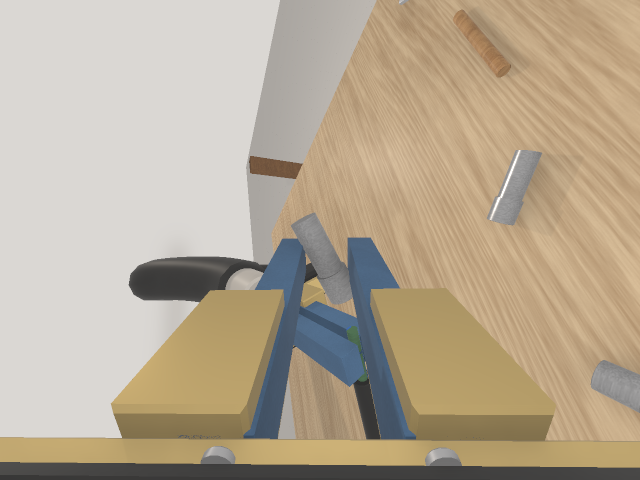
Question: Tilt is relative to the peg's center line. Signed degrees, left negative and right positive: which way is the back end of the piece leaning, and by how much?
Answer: -15°
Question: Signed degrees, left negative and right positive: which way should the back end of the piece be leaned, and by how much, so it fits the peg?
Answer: +15°
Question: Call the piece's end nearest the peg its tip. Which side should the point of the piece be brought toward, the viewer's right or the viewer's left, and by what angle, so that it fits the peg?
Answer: The viewer's left, 15°
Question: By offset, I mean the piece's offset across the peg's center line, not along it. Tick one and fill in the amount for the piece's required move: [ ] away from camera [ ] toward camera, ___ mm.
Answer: Away from camera, 2.3 mm
